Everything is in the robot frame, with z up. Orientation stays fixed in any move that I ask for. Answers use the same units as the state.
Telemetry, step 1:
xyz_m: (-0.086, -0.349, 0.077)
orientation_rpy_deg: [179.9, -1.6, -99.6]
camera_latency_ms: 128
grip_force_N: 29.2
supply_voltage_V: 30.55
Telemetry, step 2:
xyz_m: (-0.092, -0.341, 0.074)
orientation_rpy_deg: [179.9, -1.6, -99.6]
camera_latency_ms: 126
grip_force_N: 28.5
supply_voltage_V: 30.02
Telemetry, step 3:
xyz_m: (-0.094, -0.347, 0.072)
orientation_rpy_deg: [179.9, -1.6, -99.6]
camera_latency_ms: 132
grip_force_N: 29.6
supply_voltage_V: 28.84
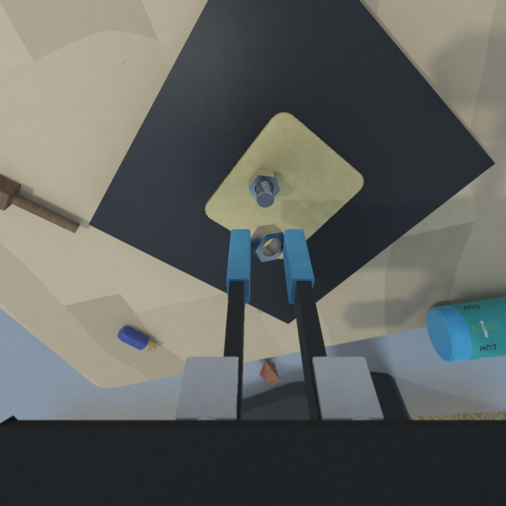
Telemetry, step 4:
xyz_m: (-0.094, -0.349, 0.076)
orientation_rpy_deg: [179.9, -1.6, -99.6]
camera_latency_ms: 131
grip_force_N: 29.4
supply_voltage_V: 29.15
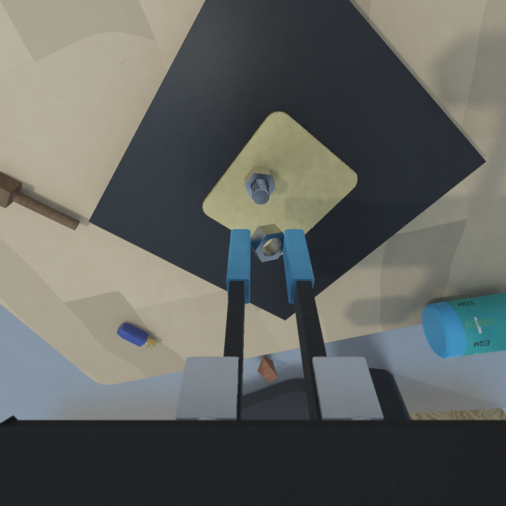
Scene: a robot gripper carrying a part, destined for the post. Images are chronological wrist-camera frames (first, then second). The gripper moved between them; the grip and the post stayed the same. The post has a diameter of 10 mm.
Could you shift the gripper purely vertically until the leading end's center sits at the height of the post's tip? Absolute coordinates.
(-0.094, -0.349, 0.050)
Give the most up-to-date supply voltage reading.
29.15 V
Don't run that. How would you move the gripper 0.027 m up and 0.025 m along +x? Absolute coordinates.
(-0.069, -0.349, 0.103)
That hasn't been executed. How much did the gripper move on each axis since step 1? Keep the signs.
(-0.008, 0.000, -0.001)
